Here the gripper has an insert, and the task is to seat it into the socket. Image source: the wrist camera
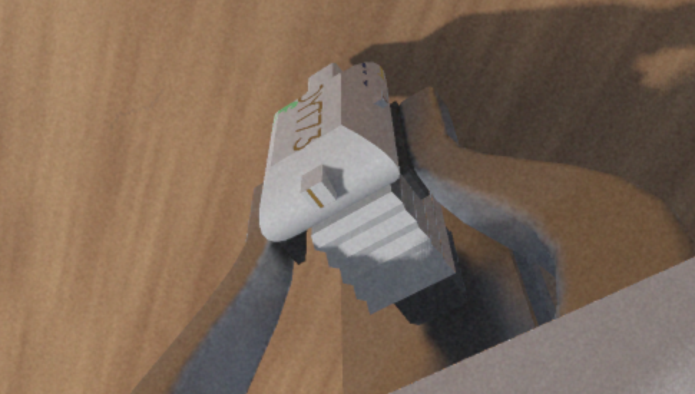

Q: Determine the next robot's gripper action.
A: Shift the insert 4 mm further from the camera. Then slide it straight in.

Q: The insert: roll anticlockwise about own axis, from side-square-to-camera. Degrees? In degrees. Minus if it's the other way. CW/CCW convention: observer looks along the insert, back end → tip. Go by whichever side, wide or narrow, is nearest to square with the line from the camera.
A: -18

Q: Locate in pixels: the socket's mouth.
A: (431, 274)

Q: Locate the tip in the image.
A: (437, 283)

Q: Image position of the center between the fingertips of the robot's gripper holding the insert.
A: (346, 146)

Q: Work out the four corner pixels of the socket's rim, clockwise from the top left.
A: (401, 256), (451, 230), (466, 294), (410, 321)

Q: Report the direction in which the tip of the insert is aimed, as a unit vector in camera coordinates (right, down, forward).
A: [0.58, 0.74, 0.34]

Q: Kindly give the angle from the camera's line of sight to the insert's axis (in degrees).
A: 53

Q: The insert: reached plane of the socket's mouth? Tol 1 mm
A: Yes

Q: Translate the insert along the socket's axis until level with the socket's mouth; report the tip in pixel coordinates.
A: (438, 284)
